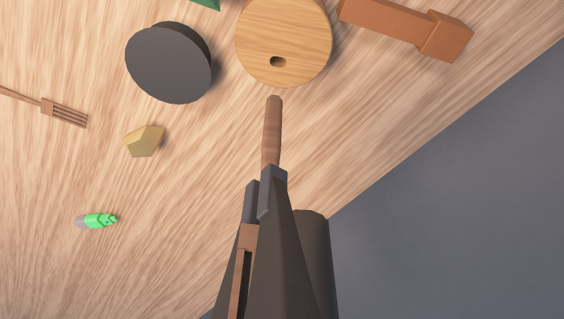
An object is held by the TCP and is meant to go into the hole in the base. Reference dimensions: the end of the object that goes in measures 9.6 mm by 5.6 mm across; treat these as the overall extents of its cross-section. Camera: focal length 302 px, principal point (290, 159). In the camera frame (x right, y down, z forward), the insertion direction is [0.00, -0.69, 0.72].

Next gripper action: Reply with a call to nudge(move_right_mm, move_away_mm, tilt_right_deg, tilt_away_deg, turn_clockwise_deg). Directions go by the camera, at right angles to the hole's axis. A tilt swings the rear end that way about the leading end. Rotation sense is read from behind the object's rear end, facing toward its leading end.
nudge(0.5, 0.4, 0, 0, 0)

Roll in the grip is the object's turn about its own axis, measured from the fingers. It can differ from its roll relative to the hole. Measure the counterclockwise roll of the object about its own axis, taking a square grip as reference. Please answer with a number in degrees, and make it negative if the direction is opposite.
+26
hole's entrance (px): (278, 61)
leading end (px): (274, 97)
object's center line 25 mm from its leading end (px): (272, 123)
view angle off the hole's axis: 26°
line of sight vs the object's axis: 32°
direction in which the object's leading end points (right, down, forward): [0.00, -0.69, 0.72]
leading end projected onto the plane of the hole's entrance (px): (277, 61)
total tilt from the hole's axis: 0°
